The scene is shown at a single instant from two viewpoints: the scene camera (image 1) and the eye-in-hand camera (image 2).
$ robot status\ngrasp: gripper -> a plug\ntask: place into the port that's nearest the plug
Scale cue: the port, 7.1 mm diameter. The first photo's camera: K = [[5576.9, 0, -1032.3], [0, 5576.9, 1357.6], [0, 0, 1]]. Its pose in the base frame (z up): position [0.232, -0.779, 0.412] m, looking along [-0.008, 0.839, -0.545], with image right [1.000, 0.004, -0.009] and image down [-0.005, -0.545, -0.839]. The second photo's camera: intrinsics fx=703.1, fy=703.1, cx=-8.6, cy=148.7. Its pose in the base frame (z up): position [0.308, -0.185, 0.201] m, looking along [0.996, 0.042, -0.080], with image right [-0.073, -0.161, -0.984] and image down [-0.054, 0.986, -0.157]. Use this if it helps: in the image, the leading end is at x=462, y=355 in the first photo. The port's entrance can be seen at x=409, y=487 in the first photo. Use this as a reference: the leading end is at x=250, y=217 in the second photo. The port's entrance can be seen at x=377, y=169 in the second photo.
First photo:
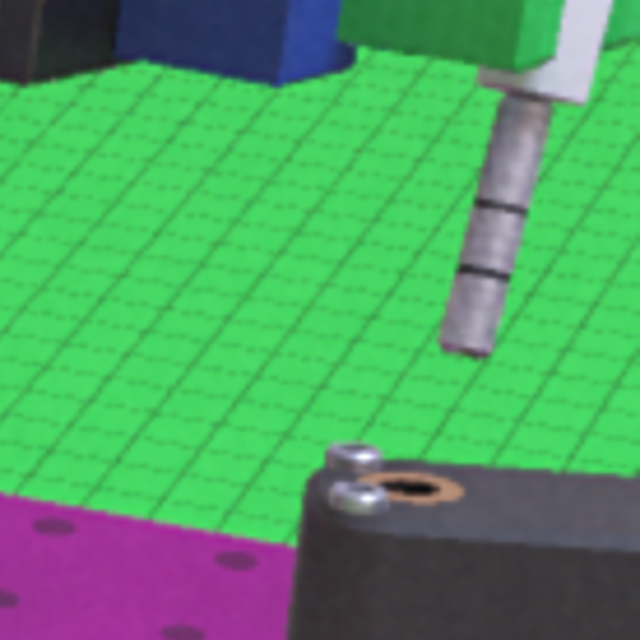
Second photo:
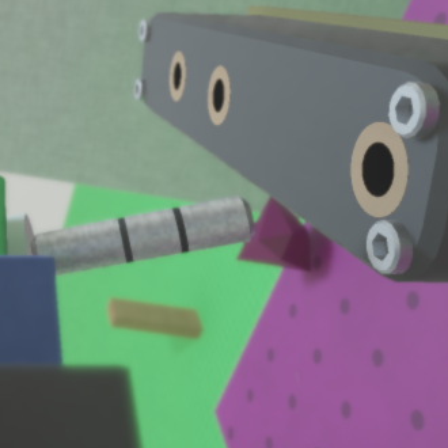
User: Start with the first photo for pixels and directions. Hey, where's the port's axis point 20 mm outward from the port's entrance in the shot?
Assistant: x=431, y=316
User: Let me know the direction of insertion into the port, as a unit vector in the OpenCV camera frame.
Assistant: [-0.02, 0.91, 0.42]
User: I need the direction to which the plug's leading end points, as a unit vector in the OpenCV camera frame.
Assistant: [-0.20, 0.96, 0.19]
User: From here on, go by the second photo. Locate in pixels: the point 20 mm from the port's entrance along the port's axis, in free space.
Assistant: x=223, y=166
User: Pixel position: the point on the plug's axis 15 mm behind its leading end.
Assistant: x=139, y=237
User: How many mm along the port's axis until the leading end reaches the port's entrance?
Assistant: 13.6 mm
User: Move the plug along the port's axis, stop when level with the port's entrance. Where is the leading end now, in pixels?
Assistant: x=348, y=219
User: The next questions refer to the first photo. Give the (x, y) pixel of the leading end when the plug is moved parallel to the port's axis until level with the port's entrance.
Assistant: x=446, y=471
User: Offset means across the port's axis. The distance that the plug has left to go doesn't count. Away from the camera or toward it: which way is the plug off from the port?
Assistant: away
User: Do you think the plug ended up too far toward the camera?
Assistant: No
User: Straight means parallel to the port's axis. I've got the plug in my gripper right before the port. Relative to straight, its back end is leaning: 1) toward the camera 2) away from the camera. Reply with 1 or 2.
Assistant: 2
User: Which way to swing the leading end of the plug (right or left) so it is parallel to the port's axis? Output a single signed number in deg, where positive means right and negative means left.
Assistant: 7
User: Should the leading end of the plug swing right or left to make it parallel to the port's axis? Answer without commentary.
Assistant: Right
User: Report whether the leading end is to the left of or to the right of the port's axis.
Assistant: Right
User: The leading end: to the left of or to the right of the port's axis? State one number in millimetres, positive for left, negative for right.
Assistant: -3.9
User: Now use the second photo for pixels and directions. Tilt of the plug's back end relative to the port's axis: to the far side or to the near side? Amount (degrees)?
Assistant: 12 deg to the far side
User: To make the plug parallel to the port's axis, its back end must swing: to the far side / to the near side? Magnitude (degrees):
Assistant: 12 deg to the near side
